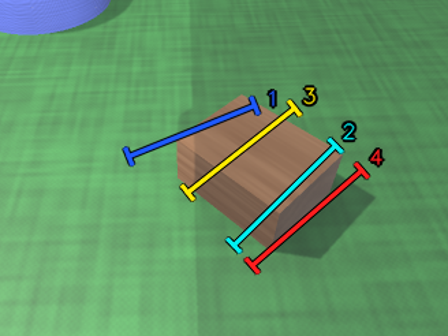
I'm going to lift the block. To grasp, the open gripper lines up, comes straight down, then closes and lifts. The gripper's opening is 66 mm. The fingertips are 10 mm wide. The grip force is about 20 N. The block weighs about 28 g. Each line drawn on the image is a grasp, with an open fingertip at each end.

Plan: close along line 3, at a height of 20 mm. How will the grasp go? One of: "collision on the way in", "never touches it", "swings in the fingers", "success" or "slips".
success
